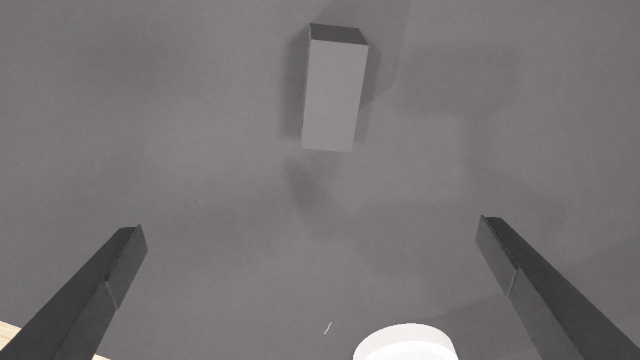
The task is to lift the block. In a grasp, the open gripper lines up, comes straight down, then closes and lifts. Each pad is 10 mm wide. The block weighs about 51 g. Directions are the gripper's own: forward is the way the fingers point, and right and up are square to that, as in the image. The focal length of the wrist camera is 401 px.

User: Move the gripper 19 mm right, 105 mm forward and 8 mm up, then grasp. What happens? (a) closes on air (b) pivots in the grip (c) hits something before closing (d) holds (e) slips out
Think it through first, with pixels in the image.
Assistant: Open fingertips: (248, 93) and (441, 89)
Their height above the table: 25 mm
Way in: clear.
The fingers overlap it by 16 mm from their tips.
Width at the pads: 25 mm
Once gripped, the pads press on it head-on.
Weight: about 51 g
Center of mass: (330, 86), 1 mm horizontally from the middle of where it's gripped
The pads can hold that.
Answer: d

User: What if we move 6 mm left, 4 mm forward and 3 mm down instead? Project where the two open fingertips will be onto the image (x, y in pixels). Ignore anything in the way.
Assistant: (131, 235) and (451, 226)

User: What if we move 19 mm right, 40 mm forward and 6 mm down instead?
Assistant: (232, 184) and (484, 177)
